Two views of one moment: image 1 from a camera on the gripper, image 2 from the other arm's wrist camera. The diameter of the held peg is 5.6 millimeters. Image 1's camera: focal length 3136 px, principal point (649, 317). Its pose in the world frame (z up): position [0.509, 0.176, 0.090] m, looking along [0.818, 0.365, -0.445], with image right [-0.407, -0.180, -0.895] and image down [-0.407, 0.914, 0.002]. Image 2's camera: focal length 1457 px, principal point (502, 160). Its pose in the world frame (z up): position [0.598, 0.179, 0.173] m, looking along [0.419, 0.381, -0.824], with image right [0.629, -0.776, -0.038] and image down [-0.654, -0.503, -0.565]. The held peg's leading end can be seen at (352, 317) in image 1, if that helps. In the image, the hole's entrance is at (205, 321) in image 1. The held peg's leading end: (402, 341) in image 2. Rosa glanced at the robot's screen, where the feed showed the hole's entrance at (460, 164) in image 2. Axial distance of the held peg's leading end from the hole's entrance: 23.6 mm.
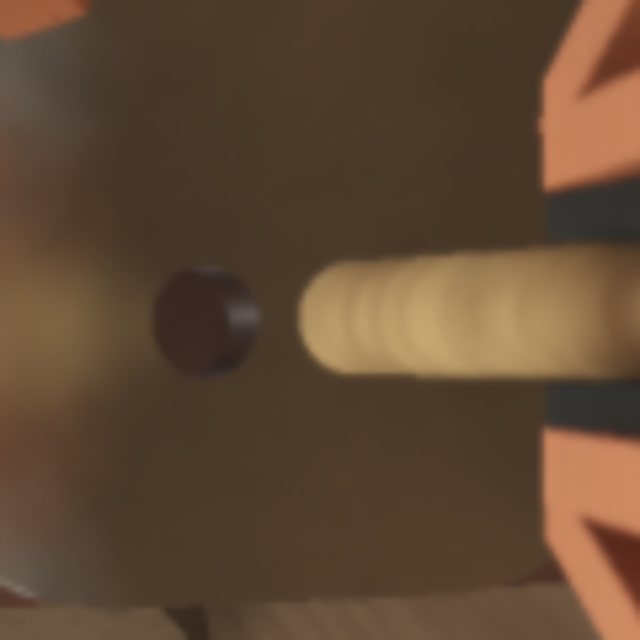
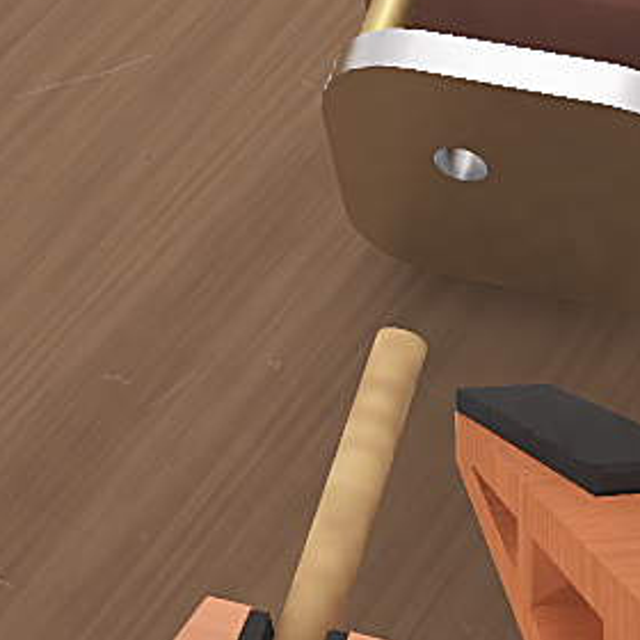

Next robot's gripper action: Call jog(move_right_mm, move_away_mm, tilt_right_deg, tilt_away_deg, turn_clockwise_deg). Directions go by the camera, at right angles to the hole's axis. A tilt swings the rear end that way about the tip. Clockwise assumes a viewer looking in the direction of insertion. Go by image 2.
jog(0.0, 0.1, 0, 0, 0)
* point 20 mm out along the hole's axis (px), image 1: (328, 318)
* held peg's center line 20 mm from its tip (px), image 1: (514, 313)
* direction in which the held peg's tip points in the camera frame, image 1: [-0.45, 0.01, 0.89]
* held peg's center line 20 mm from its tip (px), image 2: (345, 515)
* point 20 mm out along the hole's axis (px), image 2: (412, 312)
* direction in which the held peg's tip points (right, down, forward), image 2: [0.25, -0.80, 0.54]
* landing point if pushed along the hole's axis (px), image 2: (460, 164)
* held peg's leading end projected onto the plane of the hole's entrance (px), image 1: (204, 322)
